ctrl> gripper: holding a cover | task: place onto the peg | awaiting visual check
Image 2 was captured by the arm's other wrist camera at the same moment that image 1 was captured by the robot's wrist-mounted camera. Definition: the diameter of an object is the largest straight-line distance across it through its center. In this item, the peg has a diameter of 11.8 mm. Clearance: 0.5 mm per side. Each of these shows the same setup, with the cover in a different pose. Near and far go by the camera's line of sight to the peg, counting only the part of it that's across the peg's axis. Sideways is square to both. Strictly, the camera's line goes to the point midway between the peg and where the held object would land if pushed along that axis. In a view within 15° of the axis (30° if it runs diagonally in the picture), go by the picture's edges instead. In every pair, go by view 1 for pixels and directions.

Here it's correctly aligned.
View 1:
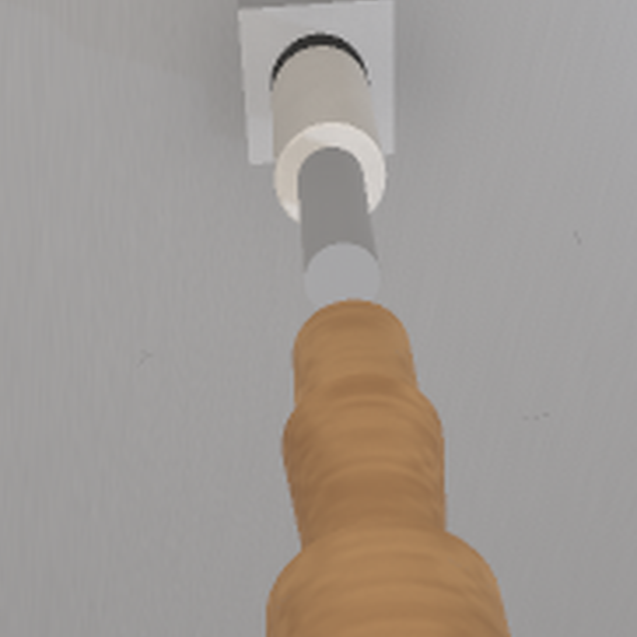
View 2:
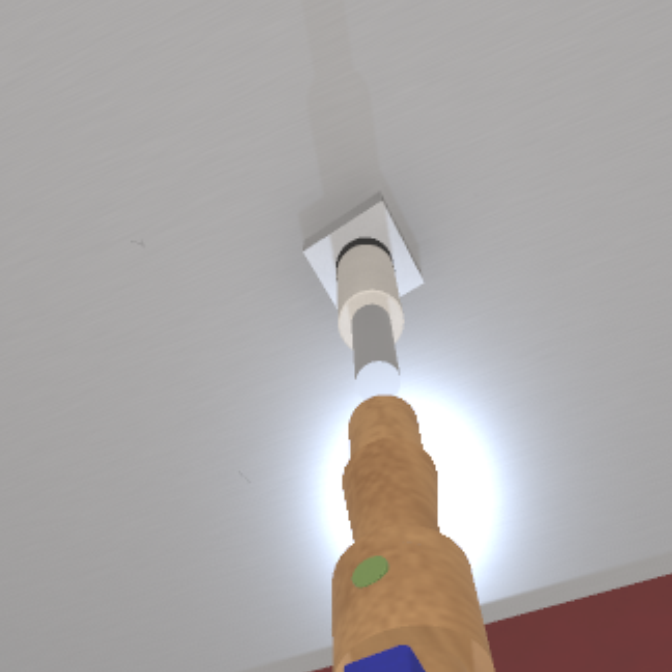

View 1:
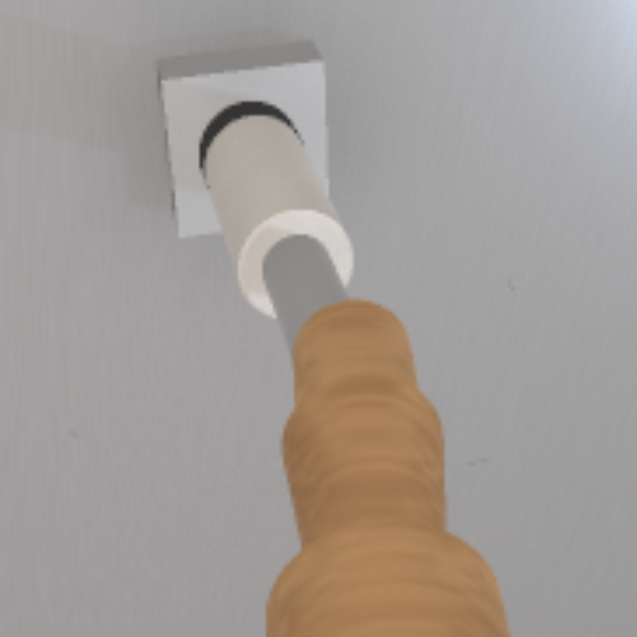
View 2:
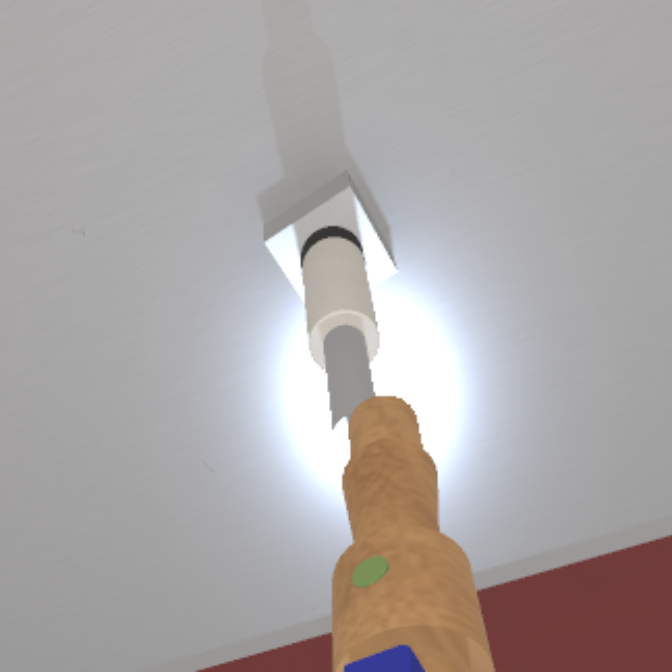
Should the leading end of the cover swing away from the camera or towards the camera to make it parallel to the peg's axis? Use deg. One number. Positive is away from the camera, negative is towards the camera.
-4

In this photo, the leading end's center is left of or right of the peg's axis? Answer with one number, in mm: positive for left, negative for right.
-3

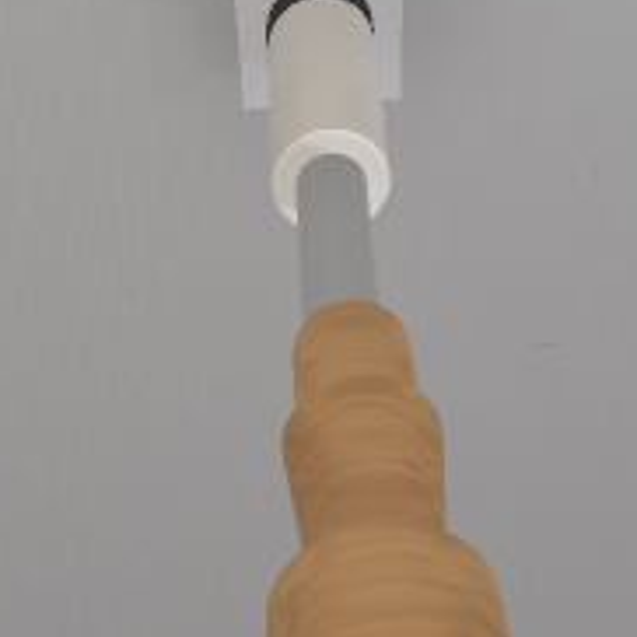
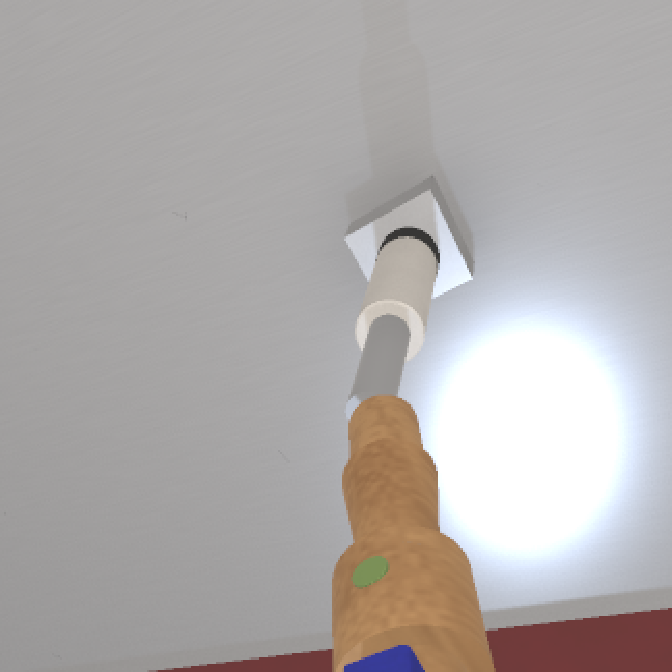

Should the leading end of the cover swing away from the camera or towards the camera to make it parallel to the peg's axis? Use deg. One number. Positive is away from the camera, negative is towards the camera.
-12

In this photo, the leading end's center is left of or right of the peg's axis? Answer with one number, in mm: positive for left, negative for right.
-1

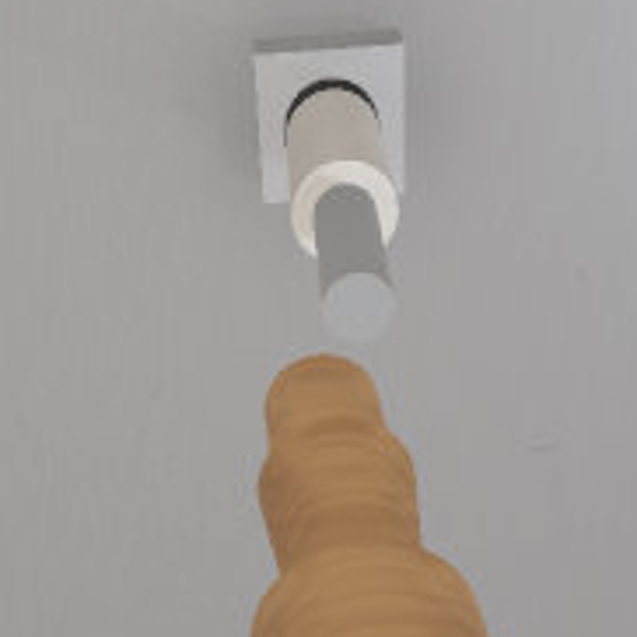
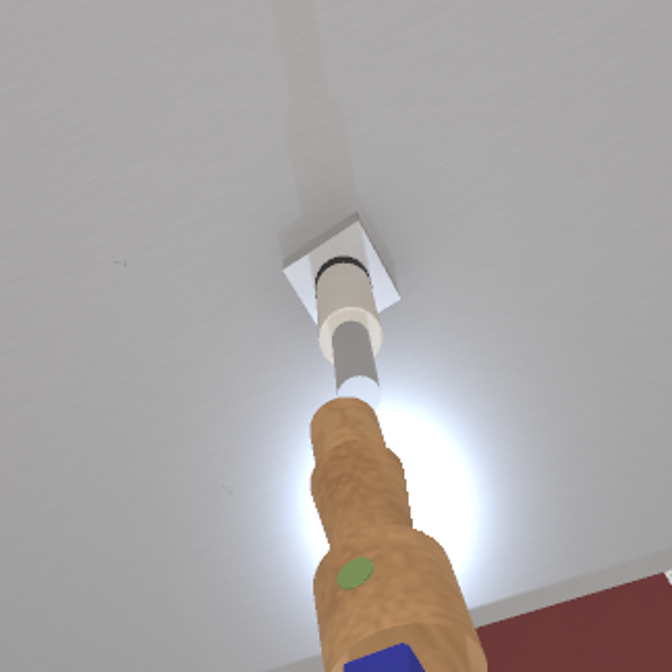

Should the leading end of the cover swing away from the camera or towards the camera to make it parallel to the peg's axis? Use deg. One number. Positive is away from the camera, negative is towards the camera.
-3

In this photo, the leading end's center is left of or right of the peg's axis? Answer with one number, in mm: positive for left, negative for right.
7
